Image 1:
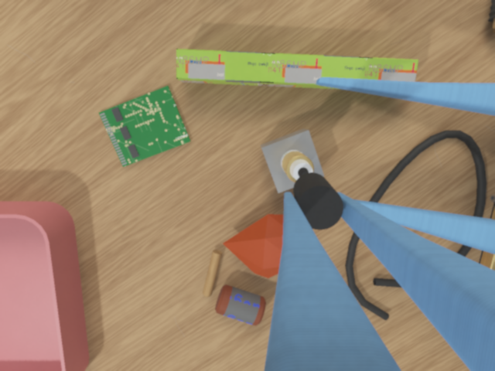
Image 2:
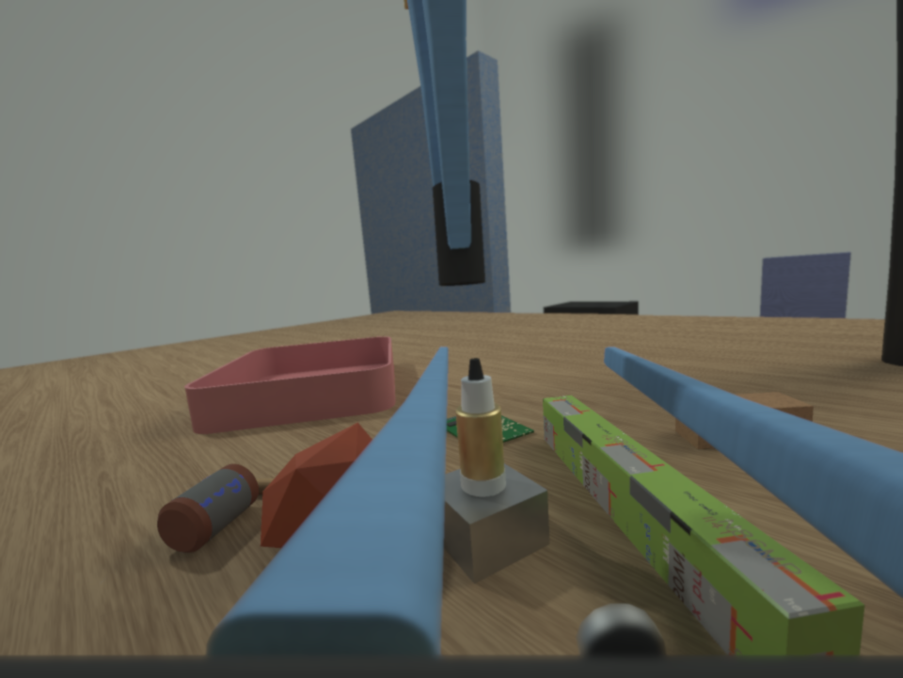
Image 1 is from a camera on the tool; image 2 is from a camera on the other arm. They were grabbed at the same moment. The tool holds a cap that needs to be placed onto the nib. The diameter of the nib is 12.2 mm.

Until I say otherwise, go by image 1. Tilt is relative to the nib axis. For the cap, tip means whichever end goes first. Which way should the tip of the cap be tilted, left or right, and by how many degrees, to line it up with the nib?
Left, 4.9 degrees
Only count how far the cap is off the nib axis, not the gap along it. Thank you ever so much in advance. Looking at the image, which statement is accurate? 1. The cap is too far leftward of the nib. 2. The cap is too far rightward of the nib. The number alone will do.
1
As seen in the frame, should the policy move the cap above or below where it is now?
Above
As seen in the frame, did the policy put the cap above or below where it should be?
Below
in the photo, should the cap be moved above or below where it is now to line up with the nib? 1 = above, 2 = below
1
